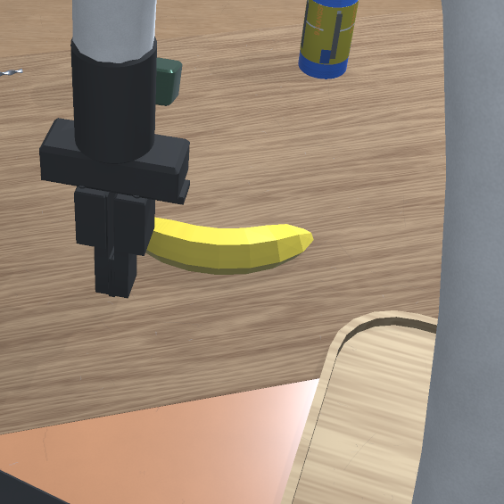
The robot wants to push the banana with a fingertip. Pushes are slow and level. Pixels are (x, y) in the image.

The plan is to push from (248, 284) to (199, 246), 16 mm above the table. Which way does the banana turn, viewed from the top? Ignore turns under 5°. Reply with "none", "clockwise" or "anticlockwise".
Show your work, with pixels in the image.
In the image, it goes mostly left.
The center of mass is at (218, 245).
The push's line passes below the center of mass.
Pushing left, below the center of mass, turns it clockwise.
Answer: clockwise
